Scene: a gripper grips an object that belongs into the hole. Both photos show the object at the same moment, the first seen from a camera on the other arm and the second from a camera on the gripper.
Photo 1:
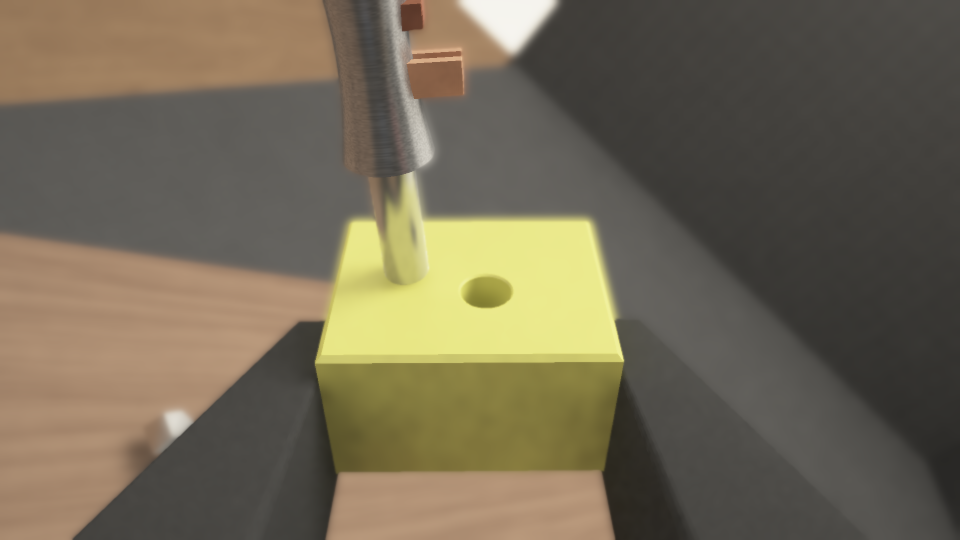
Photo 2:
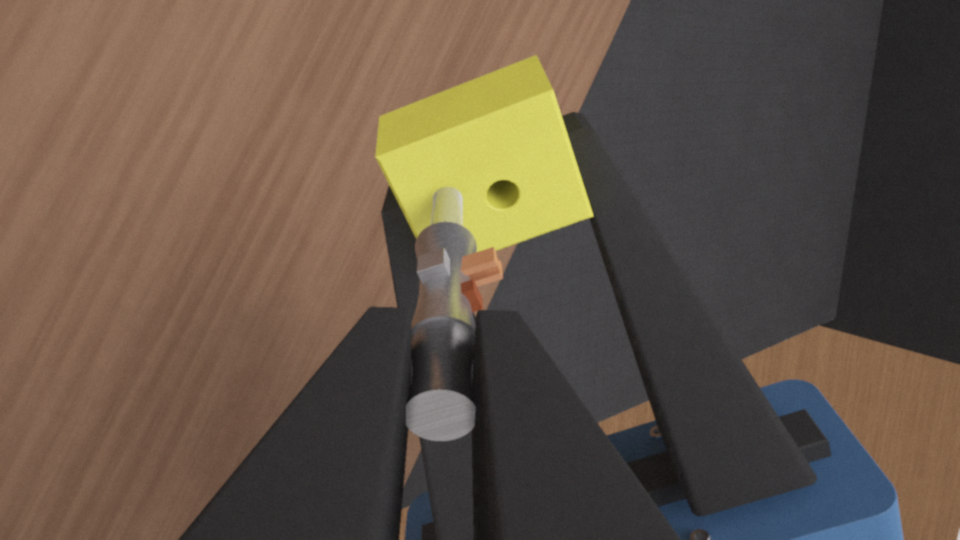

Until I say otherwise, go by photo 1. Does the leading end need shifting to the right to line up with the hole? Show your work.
Leading end at [406, 271], hole at [485, 290]
Gap along the axis ≈ 0.3 mm
Pushed straight in, it lands at [407, 273]
Its miss has a component of 78.3 px to the left
Scale that way ≈ 7.92 px/mm
Offset = 78.3 / 7.92 = 9.9 mm
So: Yes
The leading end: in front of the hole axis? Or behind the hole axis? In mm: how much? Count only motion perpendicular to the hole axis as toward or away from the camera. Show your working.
Photo 1: leading end at [406, 271], hole at [485, 290]
Photo 2: leading end at [447, 198], hole at [502, 195]
Let g be the gap along the axis, d the offset away from photo 1's camera, and s the offset to the right in photo 1
s ≈ -9.9 mm
In photo 1 it looks 2.3 mm out along the axis: 0.77 g + 0.63 d + 0.05 s = 2.3
In photo 2 it looks -1.8 mm out along the axis: 0.48 g - 0.86 d - 0.16 s = -1.8
Solving: g = 0.3 mm, d = 4.1 mm
So: Behind, 4.1 mm
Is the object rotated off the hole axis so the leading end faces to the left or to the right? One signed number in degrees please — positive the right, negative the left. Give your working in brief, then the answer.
Leading end at [406, 271]
30 mm back along its center line: [371, 39]
If it were straight, that would be at [390, 38]
The difference has a component of 18.9 px to the left
At about 9.87 px/mm, that's 18.9 / 9.87 = 1.9 mm
Its back end leans asin(1.9 / 30) = 4° that way, so its leading end points to the right
So: +4
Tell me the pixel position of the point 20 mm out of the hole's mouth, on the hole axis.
[488, 145]
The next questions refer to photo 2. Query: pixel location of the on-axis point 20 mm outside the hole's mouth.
[515, 251]
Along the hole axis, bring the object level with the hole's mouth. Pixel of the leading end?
[447, 198]
